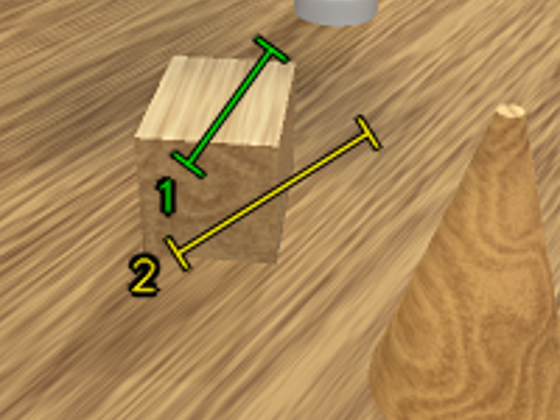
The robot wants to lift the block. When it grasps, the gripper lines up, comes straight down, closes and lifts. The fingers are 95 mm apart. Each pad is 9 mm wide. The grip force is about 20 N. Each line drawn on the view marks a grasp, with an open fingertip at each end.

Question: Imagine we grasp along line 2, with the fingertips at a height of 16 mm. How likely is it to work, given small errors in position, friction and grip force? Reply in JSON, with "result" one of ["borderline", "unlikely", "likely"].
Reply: {"result": "unlikely"}
